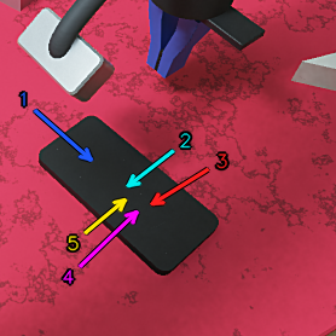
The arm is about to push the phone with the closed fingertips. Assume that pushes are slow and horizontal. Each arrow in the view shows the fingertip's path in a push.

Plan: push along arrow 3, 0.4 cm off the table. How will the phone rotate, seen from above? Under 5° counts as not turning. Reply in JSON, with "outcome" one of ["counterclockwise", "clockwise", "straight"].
{"outcome": "clockwise"}

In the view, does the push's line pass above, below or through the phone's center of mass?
Below it

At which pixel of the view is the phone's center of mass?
(124, 189)

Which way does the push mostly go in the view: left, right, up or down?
left
